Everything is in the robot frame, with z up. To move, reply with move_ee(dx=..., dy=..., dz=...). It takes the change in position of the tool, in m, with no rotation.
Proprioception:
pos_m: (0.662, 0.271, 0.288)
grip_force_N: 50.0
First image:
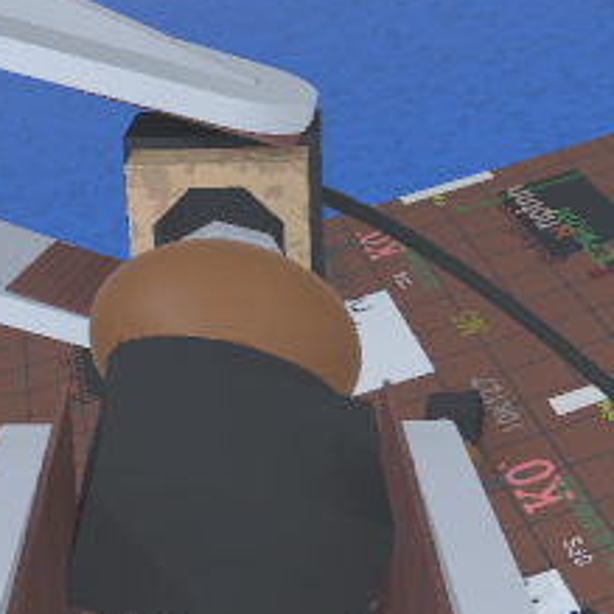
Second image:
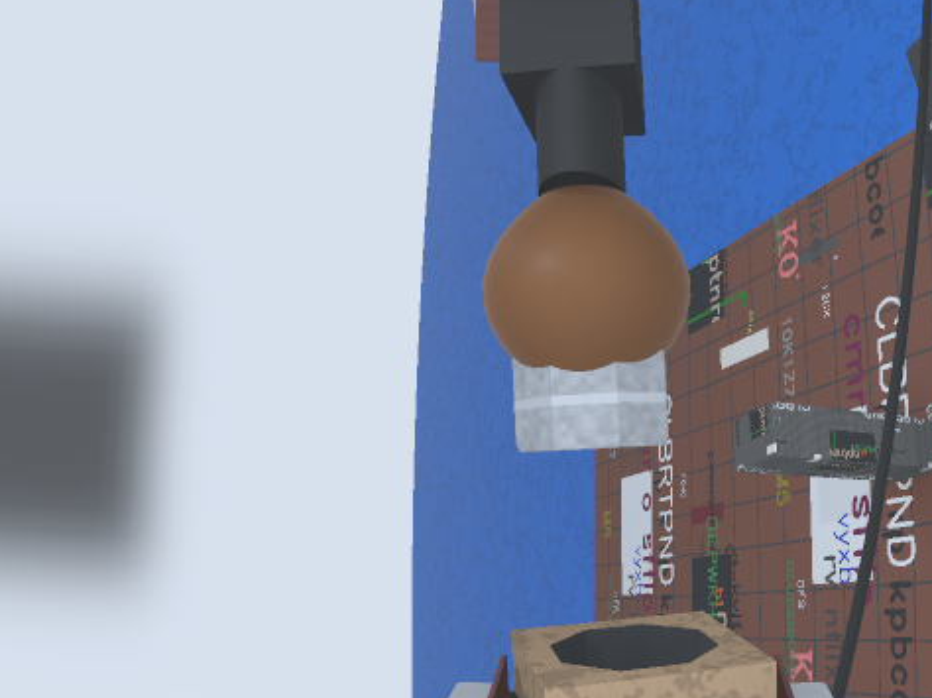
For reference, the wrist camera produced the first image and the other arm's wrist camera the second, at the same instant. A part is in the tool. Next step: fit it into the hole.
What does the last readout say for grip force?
50.0 N
